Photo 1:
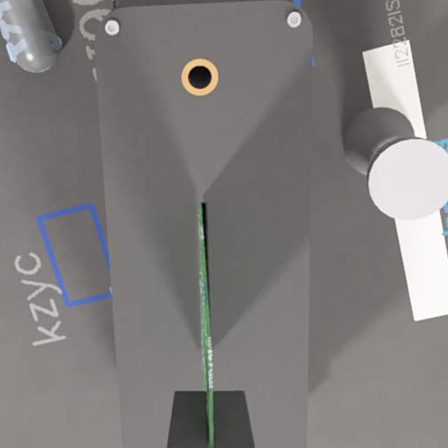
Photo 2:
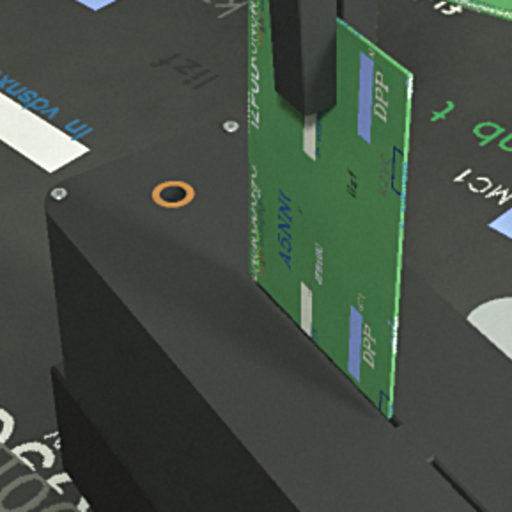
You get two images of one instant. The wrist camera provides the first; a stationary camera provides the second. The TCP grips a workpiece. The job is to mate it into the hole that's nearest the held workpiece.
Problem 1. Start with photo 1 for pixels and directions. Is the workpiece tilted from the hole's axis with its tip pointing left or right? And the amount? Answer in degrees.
1° left
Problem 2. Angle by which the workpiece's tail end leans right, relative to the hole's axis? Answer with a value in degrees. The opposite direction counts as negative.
1
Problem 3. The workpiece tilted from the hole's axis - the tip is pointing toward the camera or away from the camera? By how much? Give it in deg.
0°
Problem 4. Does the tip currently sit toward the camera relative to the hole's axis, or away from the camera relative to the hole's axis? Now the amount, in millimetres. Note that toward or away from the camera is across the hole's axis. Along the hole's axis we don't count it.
0.5 mm toward
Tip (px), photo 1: (201, 285)
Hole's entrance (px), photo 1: (205, 284)
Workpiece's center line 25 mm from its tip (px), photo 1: (203, 324)
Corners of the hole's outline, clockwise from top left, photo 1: (201, 206), (205, 206), (209, 357), (206, 357)
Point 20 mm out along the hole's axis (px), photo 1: (206, 313)
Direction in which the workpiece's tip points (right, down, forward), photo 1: [0.04, -0.31, 0.95]
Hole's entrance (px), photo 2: (322, 347)
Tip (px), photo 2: (316, 341)
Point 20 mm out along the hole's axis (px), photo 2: (322, 279)
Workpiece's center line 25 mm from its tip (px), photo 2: (318, 254)
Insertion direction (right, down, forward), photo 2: [0.08, 0.83, 0.55]
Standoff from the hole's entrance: 2.2 mm
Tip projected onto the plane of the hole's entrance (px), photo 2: (316, 348)
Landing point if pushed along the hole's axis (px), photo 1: (201, 282)
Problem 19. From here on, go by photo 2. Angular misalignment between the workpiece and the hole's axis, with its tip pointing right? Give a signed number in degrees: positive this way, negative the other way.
-1
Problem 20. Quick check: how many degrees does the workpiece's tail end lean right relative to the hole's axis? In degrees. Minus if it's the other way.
1
